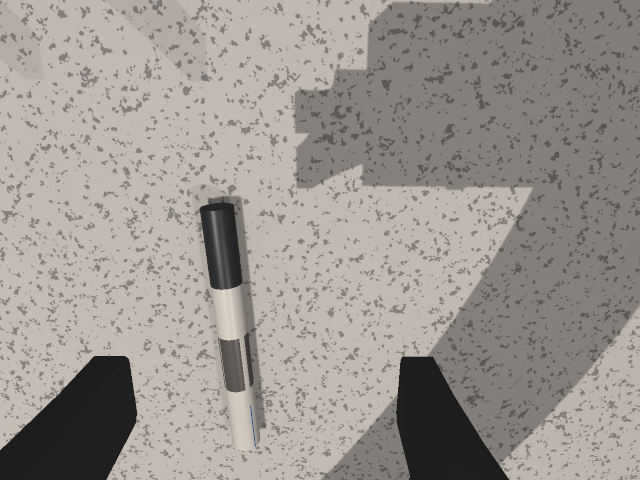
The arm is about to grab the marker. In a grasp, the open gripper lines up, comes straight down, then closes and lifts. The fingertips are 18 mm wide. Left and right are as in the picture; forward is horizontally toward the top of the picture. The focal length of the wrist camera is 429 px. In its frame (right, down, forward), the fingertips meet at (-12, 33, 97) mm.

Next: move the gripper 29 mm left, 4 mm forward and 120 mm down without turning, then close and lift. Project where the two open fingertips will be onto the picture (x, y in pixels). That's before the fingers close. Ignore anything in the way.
(170, 223) and (293, 224)

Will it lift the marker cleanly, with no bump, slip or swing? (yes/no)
yes

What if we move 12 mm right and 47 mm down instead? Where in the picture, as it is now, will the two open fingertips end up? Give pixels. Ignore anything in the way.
(226, 295) and (407, 296)

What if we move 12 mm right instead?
(185, 386) and (449, 386)

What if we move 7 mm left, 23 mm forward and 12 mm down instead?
(109, 272) and (364, 273)

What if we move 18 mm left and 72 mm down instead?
(161, 267) and (317, 268)

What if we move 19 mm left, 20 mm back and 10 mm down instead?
(84, 427) and (313, 426)

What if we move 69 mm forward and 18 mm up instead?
(12, 43) and (450, 50)
